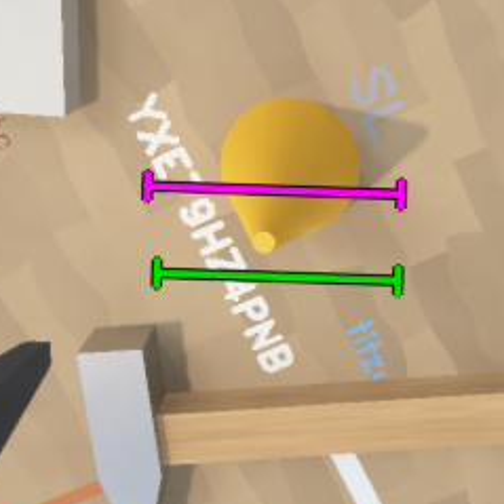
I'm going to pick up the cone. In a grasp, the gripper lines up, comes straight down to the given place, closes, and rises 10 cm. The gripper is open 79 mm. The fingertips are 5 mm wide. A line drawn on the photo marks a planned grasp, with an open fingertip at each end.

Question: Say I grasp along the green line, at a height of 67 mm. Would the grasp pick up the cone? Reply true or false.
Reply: false
